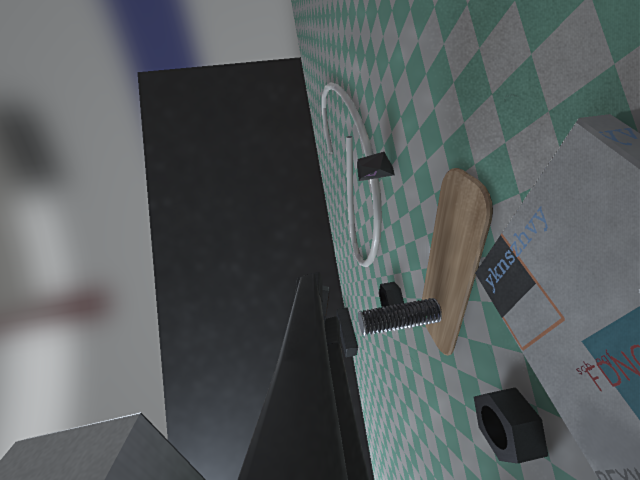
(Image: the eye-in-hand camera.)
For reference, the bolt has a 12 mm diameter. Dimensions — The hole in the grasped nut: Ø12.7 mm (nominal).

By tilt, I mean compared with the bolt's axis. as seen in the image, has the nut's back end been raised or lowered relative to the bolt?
it's been raised.
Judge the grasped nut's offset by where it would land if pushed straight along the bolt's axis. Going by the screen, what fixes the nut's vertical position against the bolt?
Bring it lower
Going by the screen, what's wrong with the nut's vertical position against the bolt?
It's high
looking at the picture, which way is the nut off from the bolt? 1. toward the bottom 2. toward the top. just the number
2
